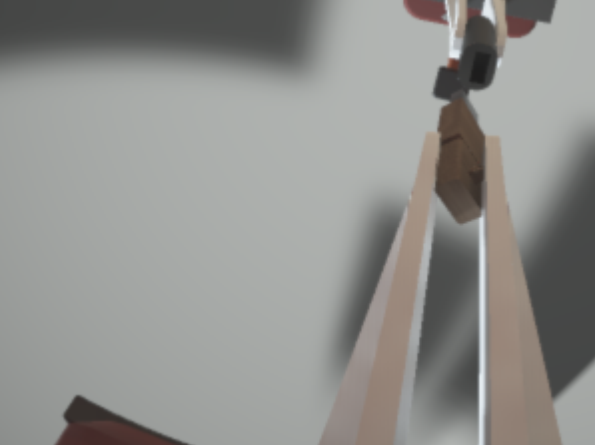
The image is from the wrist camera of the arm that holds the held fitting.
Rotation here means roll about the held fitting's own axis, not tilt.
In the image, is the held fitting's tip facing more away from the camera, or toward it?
Away
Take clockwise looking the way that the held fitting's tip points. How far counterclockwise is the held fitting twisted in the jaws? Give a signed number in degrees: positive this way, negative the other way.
31
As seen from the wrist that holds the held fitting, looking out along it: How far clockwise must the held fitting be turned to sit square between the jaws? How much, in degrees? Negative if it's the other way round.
31
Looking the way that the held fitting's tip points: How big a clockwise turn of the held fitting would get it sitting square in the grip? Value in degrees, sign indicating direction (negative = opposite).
31
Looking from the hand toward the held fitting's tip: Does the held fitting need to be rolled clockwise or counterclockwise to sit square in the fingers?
Clockwise
